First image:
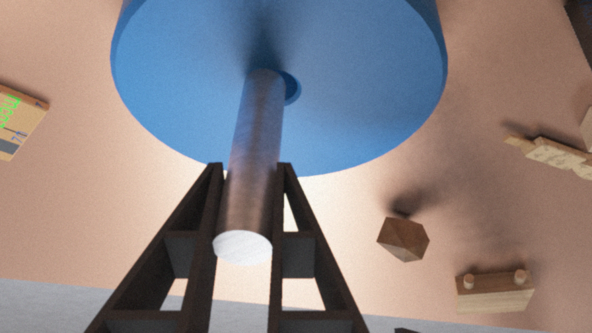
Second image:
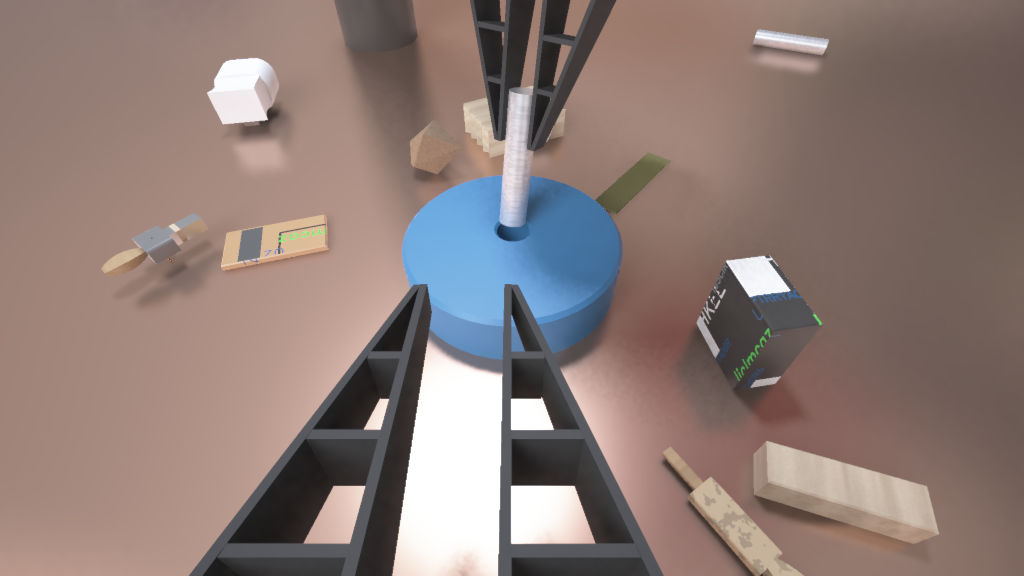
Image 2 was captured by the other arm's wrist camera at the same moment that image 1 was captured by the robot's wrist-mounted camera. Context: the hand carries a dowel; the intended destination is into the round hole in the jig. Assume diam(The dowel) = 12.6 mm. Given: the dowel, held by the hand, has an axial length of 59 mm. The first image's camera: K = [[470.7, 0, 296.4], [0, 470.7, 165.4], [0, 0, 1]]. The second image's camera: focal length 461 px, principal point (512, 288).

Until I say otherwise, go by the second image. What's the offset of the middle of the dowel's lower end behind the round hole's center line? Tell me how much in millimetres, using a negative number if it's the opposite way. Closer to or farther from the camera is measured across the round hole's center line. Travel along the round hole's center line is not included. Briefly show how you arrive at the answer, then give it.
The second image: tip at (512, 220), round hole at (512, 228)
The first image: tip at (264, 86), round hole at (272, 89)
Let g be the gap along the axis, d the offset away from the second image's camera, and s the offset to the right in the second image
s ≈ -0.2 mm
In the second image it looks 3.8 mm out along the axis: 0.76 g + 0.65 d = 3.8
In the first image it looks -0.8 mm out along the axis: 0.76 g - 0.54 d - 0.37 s = -0.8
Solving: g = 1.6 mm, d = 3.9 mm
Answer: 3.9
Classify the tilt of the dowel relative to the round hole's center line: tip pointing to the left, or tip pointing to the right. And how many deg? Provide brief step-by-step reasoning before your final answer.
Tip at (512, 220)
50 mm back along its center line: (522, 113)
If it were straight, that would be at (511, 123)
The difference has a component of 11.7 px to the right
At about 2.46 px/mm, that's 11.7 / 2.46 = 4.8 mm
Its back end leans asin(4.8 / 50) = 6° that way, so its tip points to the left
Answer: 6° left
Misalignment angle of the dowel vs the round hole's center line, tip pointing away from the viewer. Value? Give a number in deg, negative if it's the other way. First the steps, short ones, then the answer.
If it were straight, the dowel would be seen about 50° from end-on
It's seen about 63° from end-on
Its back end leans 63 - 50 = 13° away from the viewer, so its tip points toward the viewer
Answer: -13
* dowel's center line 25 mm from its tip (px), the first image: (257, 142)
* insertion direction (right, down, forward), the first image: [0.00, -0.85, 0.52]
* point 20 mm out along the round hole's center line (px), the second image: (512, 194)
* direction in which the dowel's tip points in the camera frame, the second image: [-0.08, 0.81, 0.58]
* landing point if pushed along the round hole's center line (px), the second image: (512, 223)
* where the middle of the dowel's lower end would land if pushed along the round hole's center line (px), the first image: (264, 82)
